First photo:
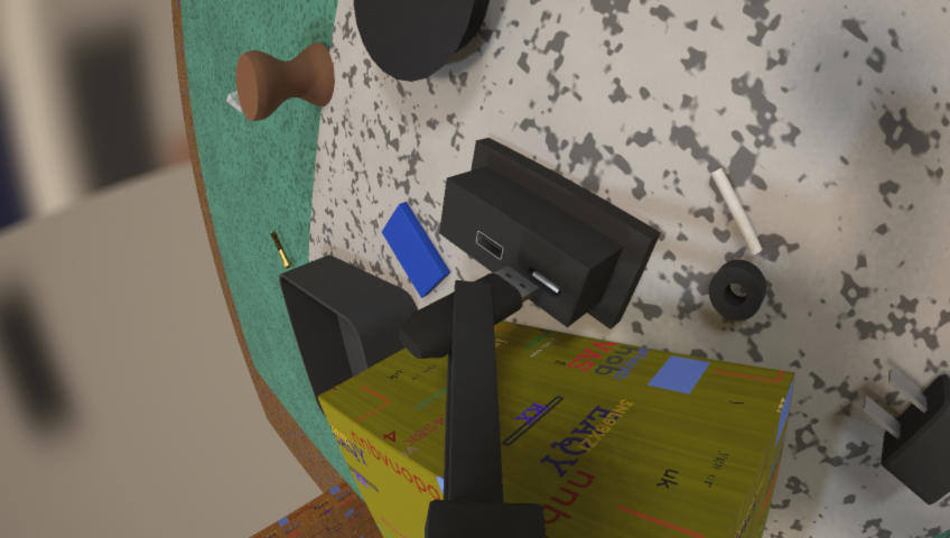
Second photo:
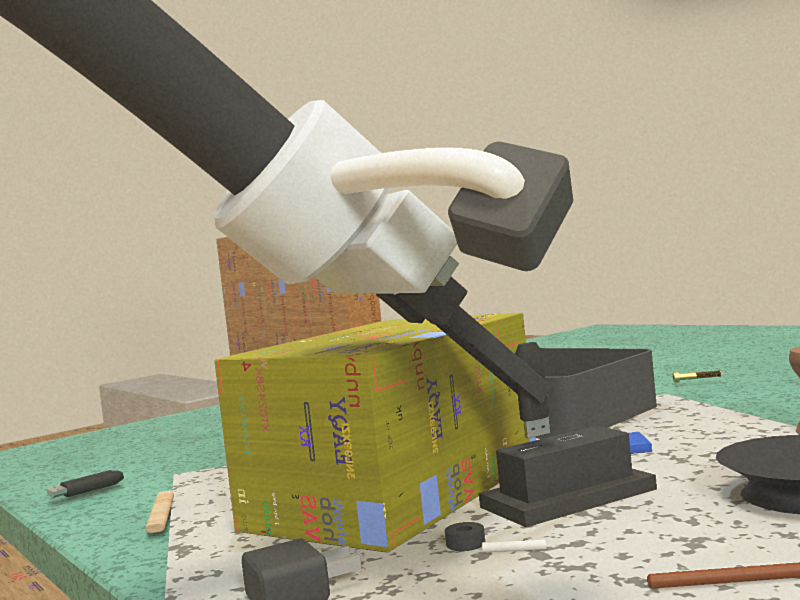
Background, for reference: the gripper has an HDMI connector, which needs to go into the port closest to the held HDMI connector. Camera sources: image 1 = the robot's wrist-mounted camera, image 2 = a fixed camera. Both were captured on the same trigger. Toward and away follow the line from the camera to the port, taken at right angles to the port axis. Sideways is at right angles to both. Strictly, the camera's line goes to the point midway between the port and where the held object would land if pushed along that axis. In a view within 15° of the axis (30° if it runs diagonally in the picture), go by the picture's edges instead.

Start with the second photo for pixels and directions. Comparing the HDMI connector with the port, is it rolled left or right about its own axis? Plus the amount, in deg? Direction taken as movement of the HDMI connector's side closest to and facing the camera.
0°
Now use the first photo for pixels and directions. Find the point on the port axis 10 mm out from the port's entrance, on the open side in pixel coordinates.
[525, 294]
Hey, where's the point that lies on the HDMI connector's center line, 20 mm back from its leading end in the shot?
[481, 304]
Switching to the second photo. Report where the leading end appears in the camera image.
[536, 435]
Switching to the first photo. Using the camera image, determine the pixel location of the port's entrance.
[543, 283]
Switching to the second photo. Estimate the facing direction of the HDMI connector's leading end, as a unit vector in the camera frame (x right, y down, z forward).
[0.11, 0.99, 0.05]
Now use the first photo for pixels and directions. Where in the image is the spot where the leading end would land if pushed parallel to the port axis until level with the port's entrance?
[532, 275]
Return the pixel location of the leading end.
[522, 281]
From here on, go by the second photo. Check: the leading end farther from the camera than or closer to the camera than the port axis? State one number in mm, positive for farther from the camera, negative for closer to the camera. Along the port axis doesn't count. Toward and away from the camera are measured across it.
3
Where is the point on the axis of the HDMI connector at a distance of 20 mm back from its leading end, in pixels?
[532, 397]
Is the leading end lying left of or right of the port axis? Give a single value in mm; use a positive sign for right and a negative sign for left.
4
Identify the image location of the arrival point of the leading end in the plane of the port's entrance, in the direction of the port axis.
[537, 445]
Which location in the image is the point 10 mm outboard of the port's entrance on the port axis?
[527, 428]
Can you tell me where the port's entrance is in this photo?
[529, 447]
